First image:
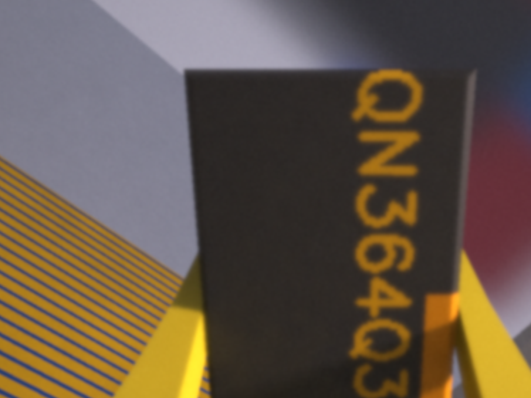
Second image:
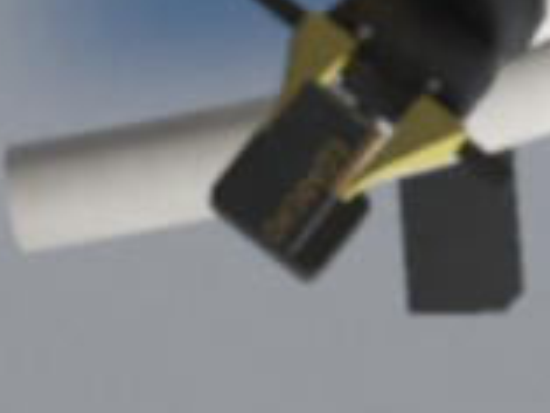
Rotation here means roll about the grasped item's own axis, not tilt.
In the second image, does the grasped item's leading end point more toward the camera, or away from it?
Toward
